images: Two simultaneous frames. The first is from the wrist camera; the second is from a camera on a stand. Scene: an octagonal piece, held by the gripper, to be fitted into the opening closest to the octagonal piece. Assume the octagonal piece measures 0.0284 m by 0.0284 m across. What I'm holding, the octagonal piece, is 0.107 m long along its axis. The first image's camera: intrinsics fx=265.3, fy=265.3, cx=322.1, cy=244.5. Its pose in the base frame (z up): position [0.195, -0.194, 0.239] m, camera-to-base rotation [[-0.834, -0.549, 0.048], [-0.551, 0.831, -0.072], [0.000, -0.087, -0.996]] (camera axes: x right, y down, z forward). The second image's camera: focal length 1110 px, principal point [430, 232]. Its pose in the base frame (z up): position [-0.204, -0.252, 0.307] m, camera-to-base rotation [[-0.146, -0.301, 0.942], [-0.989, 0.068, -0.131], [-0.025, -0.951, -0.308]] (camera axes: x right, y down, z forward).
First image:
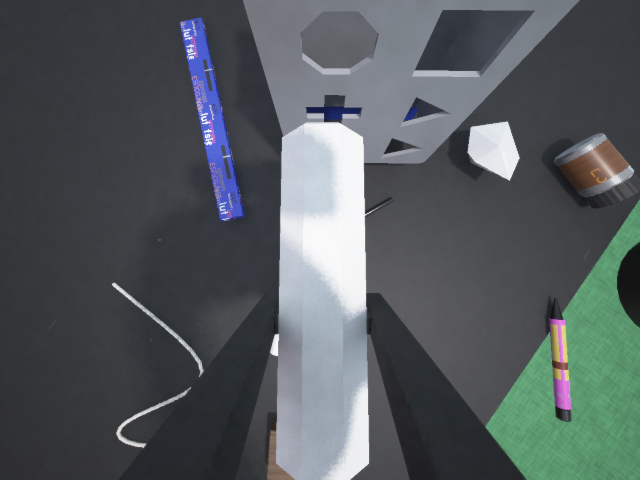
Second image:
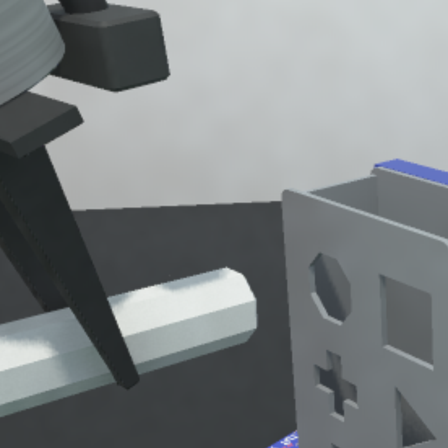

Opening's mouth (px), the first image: [338, 47]
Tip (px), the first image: [322, 142]
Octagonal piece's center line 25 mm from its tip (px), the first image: [322, 208]
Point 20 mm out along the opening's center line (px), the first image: [338, 95]
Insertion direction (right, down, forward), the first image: [0.01, -1.00, 0.09]
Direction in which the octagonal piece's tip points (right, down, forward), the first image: [0.00, -0.99, 0.11]
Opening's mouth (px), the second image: [329, 288]
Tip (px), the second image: [238, 303]
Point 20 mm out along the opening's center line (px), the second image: [290, 301]
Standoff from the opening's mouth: 41 mm
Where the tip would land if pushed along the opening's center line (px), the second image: [321, 278]
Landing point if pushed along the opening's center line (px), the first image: [323, 40]
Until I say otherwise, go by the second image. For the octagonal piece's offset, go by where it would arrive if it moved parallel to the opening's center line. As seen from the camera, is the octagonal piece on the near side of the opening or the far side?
far
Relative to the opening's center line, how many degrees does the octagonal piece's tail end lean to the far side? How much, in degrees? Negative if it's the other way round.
-1
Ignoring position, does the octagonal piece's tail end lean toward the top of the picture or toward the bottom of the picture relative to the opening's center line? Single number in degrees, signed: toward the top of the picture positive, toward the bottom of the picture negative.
1
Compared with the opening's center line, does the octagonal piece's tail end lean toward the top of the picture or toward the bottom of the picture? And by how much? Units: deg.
Up, 1°
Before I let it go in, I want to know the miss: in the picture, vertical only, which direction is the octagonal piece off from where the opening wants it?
Up
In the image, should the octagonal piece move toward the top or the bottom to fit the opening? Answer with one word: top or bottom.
bottom
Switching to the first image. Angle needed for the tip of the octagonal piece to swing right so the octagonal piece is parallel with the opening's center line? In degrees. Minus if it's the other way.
1
